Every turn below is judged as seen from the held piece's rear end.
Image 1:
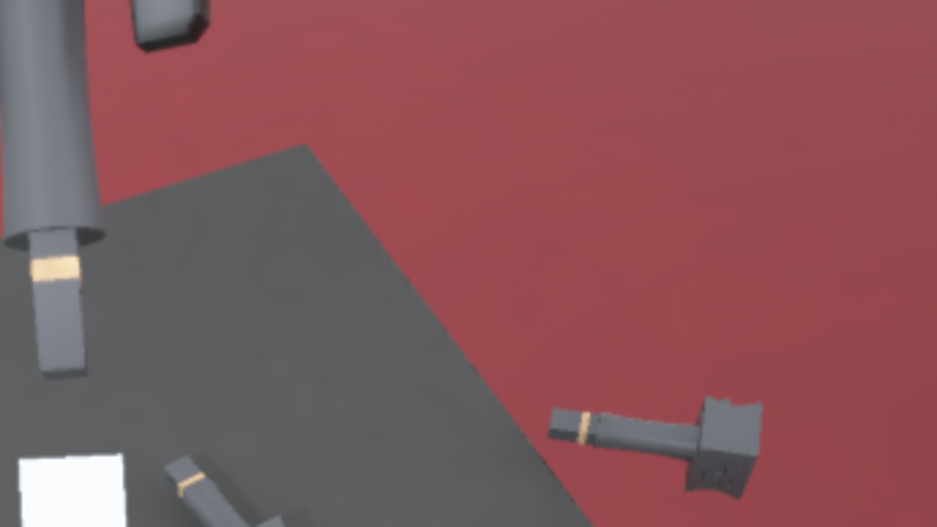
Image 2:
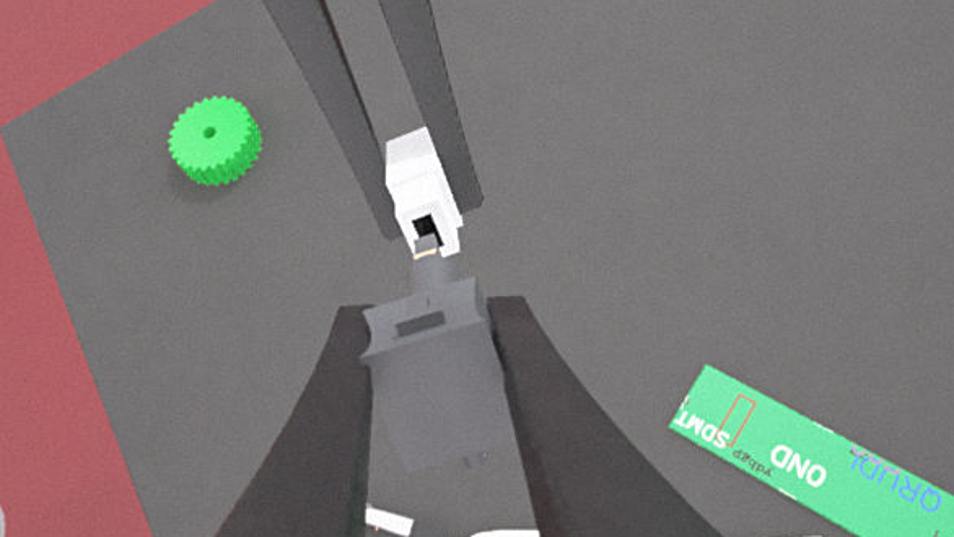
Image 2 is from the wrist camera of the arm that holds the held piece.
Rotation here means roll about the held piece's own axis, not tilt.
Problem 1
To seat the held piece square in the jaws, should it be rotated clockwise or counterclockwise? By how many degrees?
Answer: 15° clockwise
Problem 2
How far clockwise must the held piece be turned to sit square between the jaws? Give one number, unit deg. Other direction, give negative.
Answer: 15
